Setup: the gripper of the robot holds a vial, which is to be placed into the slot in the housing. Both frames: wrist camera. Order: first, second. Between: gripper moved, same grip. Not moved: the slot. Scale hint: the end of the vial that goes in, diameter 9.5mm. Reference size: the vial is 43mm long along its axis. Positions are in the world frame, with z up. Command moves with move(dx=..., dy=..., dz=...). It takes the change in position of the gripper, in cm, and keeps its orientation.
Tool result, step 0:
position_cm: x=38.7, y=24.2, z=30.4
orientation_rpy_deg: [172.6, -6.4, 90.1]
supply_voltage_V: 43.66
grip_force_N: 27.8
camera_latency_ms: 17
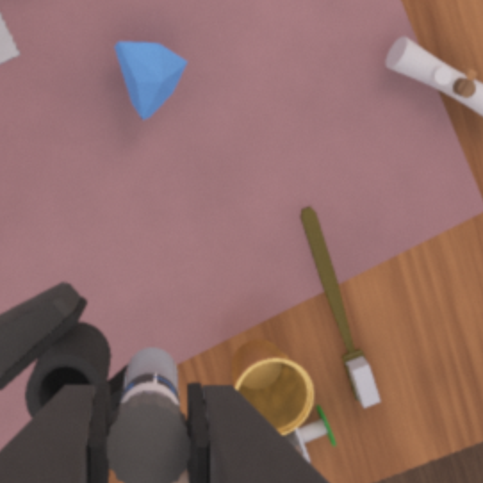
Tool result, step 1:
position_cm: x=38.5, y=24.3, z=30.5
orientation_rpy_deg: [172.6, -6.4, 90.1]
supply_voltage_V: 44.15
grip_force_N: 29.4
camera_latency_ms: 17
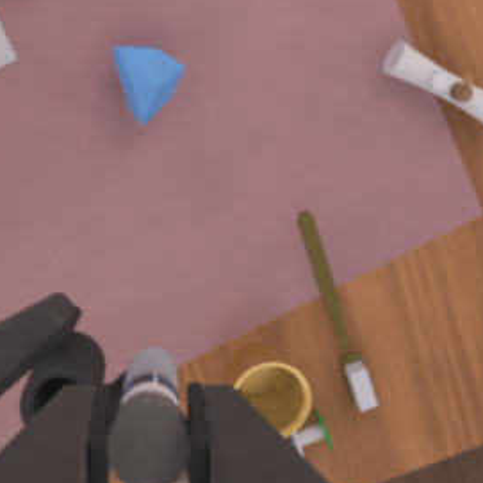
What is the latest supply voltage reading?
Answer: 44.15 V

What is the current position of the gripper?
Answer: x=38.5, y=24.3, z=30.5

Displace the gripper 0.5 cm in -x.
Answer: move(dx=-0.5, dy=0.0, dz=0.0)
